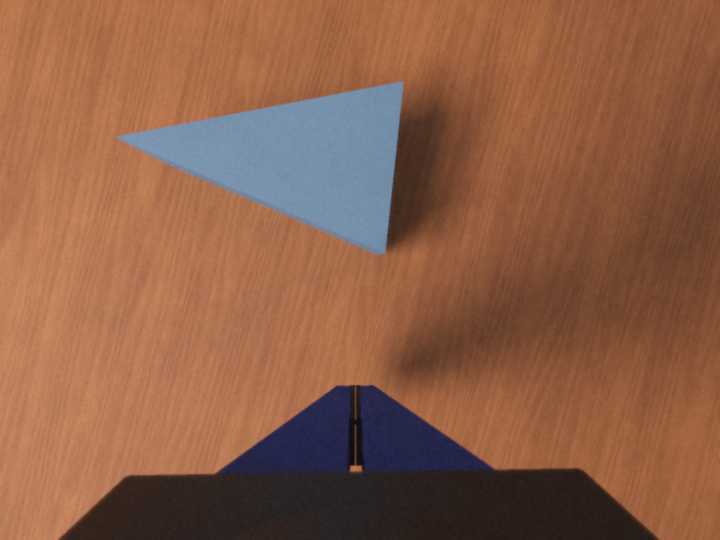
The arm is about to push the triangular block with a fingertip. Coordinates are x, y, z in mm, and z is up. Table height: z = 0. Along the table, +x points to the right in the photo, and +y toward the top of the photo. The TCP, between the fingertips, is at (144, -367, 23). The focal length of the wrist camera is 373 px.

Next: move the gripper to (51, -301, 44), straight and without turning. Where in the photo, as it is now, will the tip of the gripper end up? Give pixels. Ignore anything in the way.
(103, 249)

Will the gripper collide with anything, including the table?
No.

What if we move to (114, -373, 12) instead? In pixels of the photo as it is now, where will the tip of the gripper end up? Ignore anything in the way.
(290, 407)

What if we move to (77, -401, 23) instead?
(200, 481)
